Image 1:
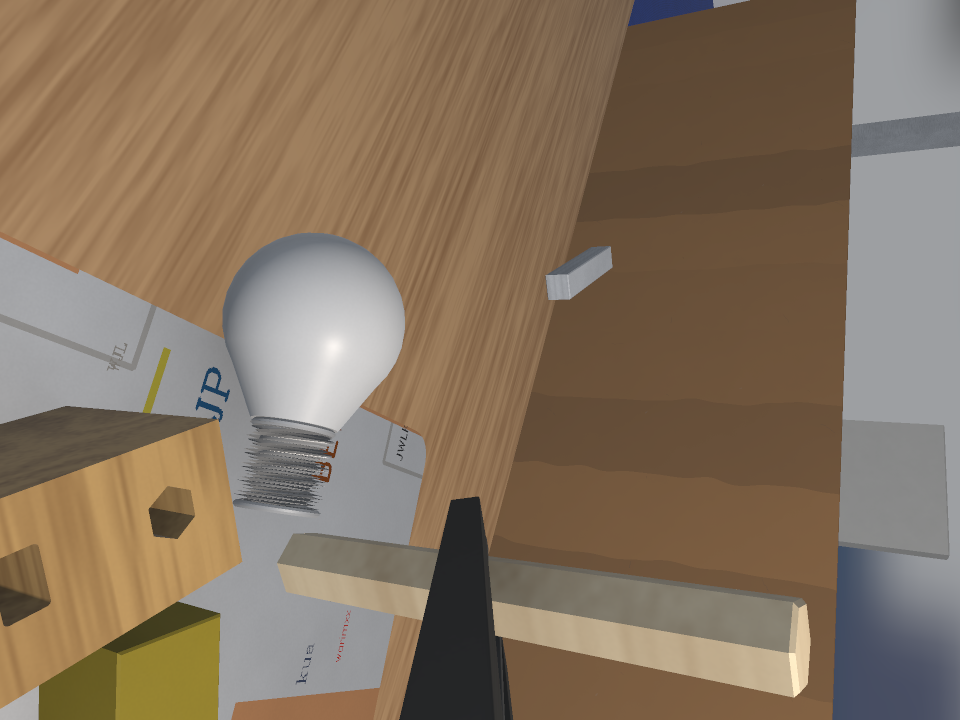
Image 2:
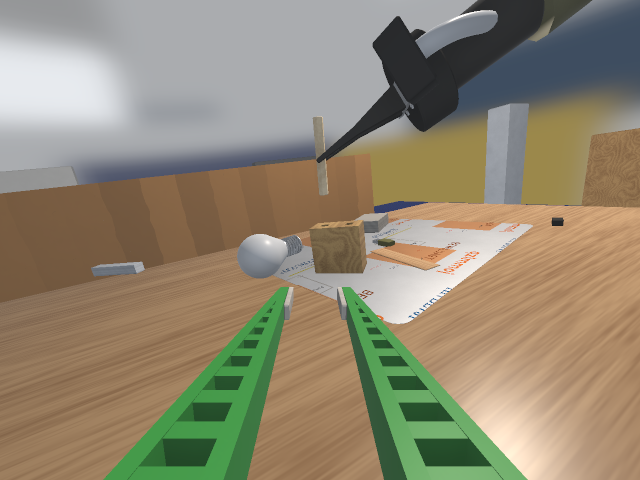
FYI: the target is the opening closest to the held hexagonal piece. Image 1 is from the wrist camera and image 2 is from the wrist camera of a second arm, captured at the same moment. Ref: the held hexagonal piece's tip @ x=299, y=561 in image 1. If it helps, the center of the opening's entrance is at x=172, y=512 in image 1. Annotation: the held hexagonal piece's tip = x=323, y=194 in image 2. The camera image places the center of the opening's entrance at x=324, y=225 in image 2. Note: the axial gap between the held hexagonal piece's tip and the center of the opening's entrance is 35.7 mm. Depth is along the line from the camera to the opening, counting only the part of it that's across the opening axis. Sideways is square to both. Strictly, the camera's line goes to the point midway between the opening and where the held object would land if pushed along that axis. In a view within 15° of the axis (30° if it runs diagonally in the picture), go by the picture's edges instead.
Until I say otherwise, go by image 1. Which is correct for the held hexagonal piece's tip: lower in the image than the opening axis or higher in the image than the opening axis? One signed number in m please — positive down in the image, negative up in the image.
0.0041
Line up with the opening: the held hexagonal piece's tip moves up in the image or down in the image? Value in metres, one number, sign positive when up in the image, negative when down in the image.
0.0041
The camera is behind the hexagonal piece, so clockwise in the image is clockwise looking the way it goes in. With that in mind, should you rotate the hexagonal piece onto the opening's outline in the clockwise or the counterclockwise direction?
Rotate it in the clockwise direction.
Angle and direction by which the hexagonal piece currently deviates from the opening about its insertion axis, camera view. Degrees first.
6° counterclockwise
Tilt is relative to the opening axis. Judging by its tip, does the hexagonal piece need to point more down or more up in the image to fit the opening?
up
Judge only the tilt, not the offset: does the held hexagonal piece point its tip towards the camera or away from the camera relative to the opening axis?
Away
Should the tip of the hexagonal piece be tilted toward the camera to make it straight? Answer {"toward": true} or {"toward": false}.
{"toward": true}
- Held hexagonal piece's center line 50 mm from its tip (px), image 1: x=554, y=604
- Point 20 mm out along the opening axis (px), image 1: x=243, y=526
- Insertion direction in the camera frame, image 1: [-0.88, -0.02, 0.48]
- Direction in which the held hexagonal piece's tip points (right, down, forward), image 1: [-0.83, 0.04, 0.55]
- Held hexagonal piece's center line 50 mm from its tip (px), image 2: x=320, y=148
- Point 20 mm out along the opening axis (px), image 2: x=322, y=208
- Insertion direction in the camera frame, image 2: [0.13, 0.95, 0.27]
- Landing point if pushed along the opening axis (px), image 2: x=327, y=224
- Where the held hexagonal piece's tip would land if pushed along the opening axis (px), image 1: x=165, y=533
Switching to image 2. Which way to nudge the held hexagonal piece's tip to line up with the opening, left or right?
Left
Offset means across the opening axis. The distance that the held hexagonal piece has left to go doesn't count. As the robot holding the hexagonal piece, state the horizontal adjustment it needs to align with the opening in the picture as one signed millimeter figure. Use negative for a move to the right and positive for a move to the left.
+3.3 mm
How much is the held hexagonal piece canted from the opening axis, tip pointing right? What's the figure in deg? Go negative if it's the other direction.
-2
